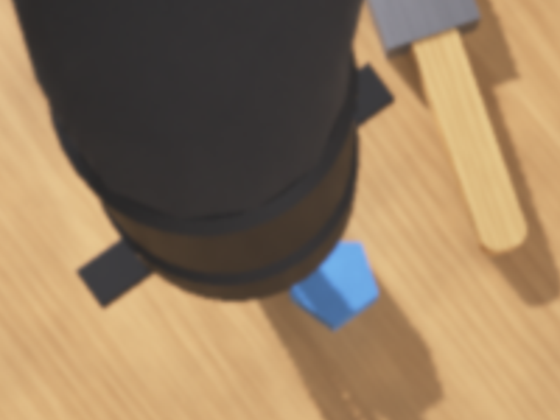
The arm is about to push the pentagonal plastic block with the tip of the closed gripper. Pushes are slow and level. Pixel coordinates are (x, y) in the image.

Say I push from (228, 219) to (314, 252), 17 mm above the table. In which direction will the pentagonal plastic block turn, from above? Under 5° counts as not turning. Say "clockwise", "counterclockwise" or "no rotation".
clockwise

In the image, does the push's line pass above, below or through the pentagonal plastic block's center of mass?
Above it

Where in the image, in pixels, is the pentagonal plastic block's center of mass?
(333, 283)

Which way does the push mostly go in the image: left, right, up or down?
right
